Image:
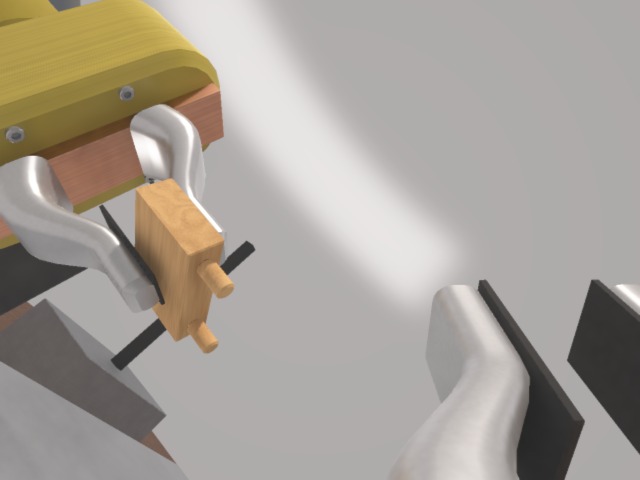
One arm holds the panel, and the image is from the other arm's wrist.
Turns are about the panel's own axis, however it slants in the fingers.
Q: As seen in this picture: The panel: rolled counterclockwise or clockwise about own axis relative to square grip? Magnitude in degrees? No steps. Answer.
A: Clockwise, 14.0°

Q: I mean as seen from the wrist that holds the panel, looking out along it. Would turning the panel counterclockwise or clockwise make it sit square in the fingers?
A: Clockwise

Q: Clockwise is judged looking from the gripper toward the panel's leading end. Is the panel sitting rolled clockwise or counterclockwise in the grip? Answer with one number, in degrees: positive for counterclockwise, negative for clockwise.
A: 14.0

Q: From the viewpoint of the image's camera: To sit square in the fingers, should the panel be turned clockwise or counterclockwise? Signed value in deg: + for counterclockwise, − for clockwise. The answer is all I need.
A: 14.0
